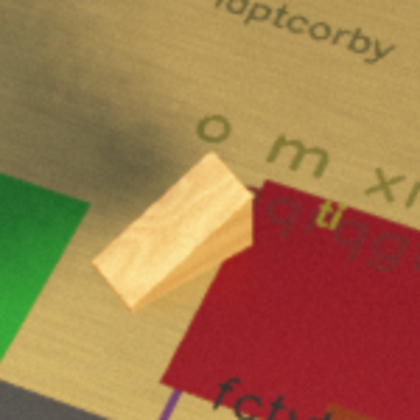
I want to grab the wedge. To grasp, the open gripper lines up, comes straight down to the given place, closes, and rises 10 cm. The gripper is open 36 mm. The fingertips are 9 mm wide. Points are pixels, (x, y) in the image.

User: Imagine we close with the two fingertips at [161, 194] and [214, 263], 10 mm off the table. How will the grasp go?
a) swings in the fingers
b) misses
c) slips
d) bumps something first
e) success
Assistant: e
